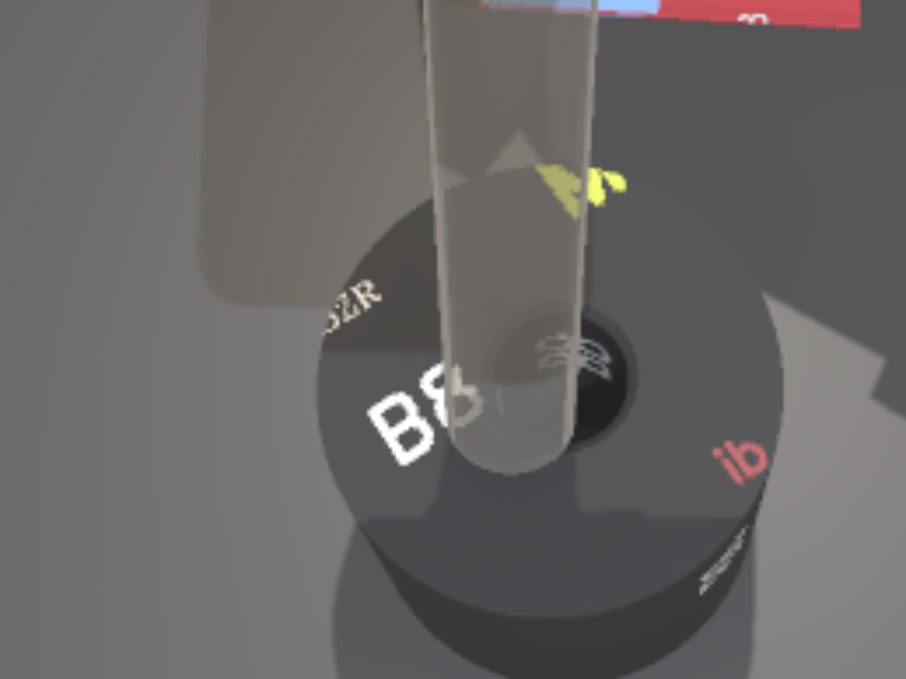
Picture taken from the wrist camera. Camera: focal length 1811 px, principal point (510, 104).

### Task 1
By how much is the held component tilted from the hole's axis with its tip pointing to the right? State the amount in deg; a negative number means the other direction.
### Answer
-5
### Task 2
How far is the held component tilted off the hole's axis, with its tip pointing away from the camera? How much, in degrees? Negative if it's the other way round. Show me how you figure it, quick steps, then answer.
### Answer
Tip at (510, 420)
50 mm back along its center line: (510, 63)
If it were straight, that would be at (467, 214)
The difference has a component of 151.3 px further from the camera
At about 13.24 px/mm, that's 151.3 / 13.24 = 11.4 mm
Its top leans asin(11.4 / 50) = 13° that way, so its tip points nearer to the camera
Answer: -13
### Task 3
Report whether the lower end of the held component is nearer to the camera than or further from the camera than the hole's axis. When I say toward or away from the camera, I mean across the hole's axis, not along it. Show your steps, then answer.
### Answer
Tip at (510, 420), hole at (559, 375)
Gap along the axis ≈ 3.2 mm
Pushed straight in, it lands at (512, 430)
Its miss has a component of 46.4 px nearer to the camera
Scale that way ≈ 10.37 px/mm
Offset = 46.4 / 10.37 = 4.5 mm
Answer: Nearer
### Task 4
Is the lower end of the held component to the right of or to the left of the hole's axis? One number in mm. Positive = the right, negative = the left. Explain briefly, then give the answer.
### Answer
Tip at (510, 420), hole at (559, 375)
Gap along the axis ≈ 3.2 mm
Pushed straight in, it lands at (512, 430)
Its miss has a component of 55.2 px to the left
Scale that way ≈ 10.67 px/mm
Offset = 55.2 / 10.67 = 5.2 mm
Answer: -5.2
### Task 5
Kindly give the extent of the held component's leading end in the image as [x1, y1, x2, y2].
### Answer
[453, 370, 568, 473]
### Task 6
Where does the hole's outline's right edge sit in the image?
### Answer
(627, 364)
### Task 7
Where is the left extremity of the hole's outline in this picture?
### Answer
(492, 386)
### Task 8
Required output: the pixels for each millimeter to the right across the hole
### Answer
10.6
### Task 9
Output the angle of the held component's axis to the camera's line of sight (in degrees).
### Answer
30°
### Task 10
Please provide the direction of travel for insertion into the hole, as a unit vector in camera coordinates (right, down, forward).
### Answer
[0.06, 0.43, 0.90]
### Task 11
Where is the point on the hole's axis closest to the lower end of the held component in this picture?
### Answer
(558, 365)
